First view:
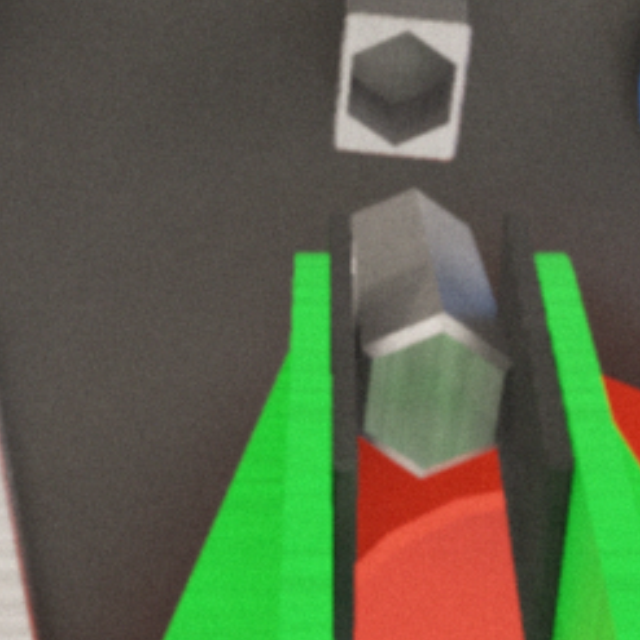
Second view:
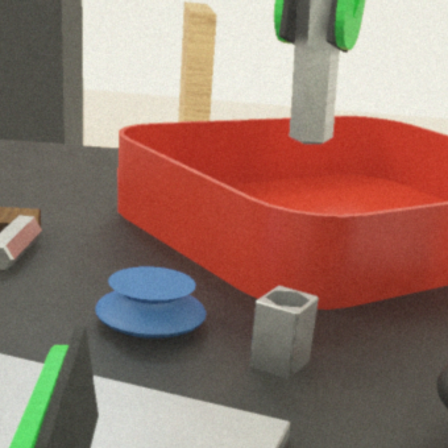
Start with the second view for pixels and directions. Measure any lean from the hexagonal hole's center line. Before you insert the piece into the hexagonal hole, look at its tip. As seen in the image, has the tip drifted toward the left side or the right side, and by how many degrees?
The right side, 3 degrees
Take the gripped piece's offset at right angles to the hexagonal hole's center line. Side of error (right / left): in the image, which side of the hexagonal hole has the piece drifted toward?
Right
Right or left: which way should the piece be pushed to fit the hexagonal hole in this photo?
It should be pushed to the left.
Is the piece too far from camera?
Yes
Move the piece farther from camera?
No
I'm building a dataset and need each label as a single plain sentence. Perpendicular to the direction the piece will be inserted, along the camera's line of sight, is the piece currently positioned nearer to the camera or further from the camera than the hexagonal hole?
It is positioned further from the camera.
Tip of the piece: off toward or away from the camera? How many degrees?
Away, 4°
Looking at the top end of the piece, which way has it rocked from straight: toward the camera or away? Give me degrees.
Toward the camera, 4°
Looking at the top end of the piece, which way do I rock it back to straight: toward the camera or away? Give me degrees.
Away from the camera, 4°
